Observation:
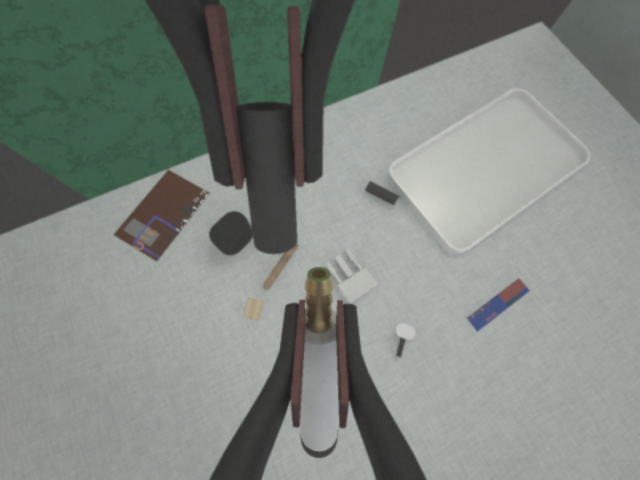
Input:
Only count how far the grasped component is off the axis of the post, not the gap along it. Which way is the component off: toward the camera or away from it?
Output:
Toward the camera, 3 mm.

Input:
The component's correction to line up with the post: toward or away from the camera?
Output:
Away

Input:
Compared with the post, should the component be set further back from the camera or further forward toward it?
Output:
Further back

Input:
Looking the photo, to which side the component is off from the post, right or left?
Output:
Left

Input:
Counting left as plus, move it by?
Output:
-12 mm
